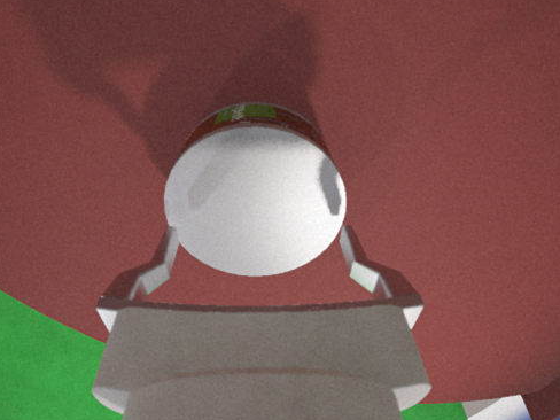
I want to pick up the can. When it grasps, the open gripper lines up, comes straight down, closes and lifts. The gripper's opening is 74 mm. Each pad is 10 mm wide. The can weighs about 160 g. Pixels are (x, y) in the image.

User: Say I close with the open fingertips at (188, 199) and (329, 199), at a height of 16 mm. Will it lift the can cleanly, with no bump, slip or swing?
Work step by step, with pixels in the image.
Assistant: Way in: a finger hits the can at (180, 213).
Answer: No.
